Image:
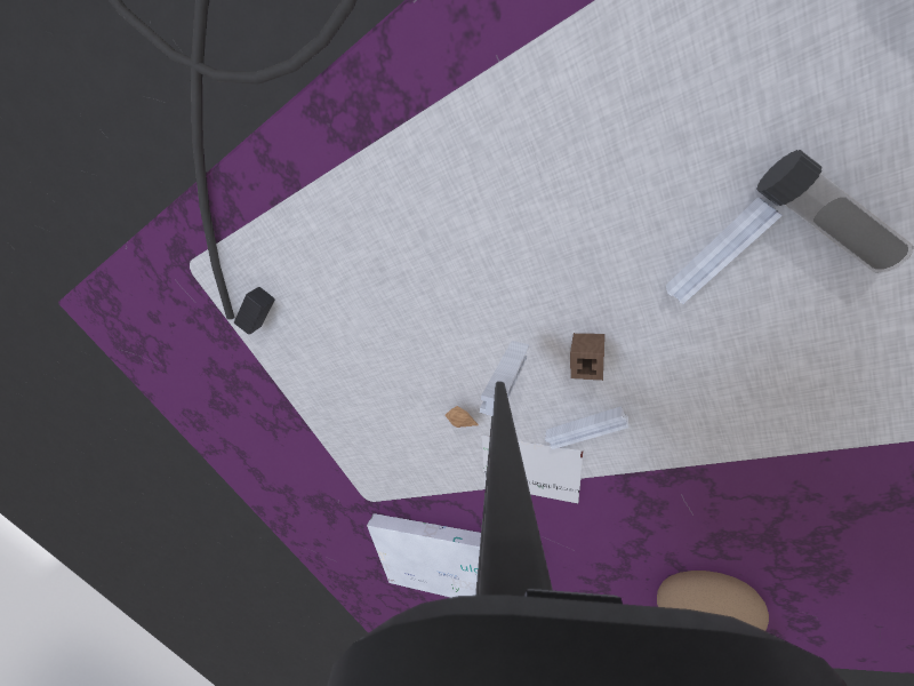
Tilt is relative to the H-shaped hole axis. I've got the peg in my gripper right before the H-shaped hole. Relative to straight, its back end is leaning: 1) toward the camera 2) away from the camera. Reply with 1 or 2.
1

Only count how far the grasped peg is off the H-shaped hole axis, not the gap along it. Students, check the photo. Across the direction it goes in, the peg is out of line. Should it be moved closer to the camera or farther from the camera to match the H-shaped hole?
Farther

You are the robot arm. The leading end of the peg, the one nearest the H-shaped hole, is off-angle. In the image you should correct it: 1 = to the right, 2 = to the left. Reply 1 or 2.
2

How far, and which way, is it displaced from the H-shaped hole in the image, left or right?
37.2 mm left

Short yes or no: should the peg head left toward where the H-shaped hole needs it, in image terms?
No

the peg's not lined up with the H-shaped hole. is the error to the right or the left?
to the left

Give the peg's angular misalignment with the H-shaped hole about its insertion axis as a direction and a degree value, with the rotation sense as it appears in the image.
clockwise 11 deg

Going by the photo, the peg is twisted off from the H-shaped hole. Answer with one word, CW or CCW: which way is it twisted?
CW
